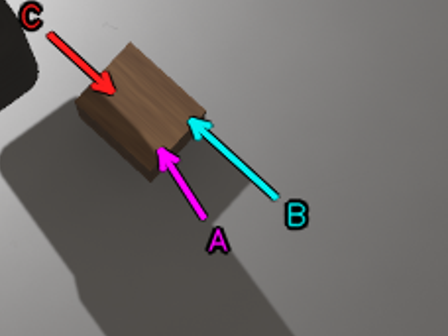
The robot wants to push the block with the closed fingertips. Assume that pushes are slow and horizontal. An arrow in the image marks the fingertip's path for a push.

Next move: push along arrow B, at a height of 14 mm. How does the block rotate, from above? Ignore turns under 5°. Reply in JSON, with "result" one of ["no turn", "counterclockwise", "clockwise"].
{"result": "counterclockwise"}
